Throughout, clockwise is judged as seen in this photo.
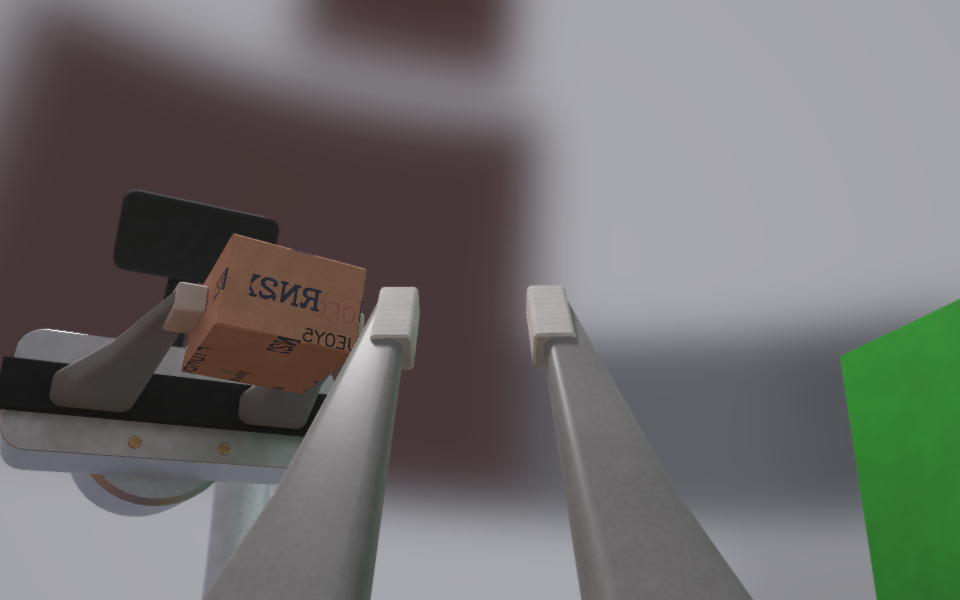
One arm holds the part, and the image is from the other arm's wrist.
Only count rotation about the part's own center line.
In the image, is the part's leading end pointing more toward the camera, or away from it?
toward
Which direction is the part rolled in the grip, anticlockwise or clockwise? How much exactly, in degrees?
4 deg clockwise
